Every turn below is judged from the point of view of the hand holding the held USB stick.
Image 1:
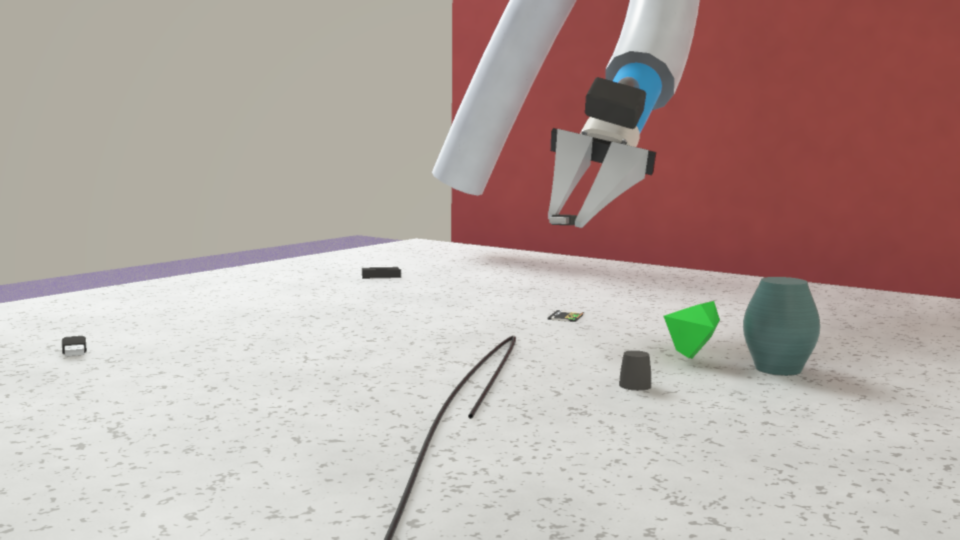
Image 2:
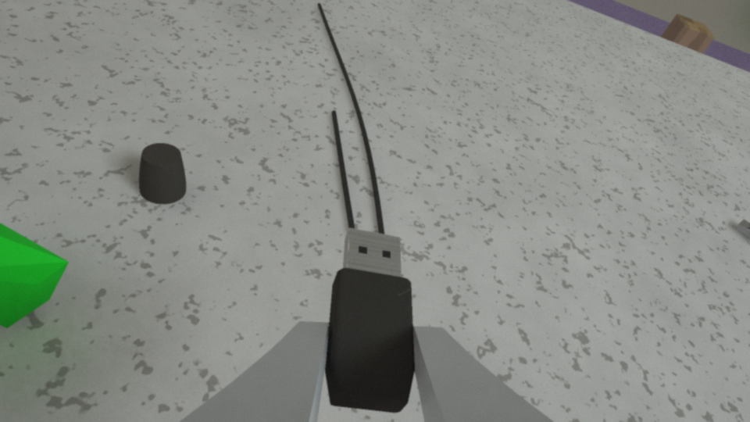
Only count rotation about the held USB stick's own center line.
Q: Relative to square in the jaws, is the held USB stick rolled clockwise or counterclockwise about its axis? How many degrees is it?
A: Clockwise, 12 degrees
